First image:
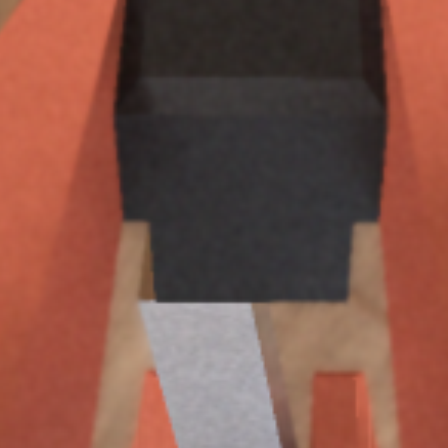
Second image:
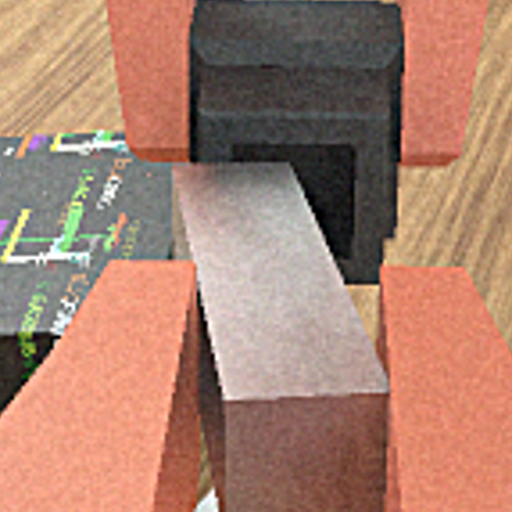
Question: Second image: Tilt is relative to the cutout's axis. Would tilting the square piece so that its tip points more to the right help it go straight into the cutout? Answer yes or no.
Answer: yes
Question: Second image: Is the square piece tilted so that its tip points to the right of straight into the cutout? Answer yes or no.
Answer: no
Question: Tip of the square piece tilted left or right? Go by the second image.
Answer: Left
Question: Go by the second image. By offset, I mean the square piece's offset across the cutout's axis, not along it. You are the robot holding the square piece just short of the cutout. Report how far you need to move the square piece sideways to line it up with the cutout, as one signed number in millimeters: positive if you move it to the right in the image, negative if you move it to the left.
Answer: +4.5 mm
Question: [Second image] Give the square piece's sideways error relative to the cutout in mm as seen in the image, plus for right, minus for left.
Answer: -4.5 mm
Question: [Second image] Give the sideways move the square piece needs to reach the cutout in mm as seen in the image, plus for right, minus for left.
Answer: +4.5 mm
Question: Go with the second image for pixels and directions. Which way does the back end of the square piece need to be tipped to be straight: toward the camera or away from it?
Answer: The back end needs to be tipped away from the camera.
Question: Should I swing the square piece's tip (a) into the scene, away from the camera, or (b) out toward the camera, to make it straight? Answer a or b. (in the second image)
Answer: b
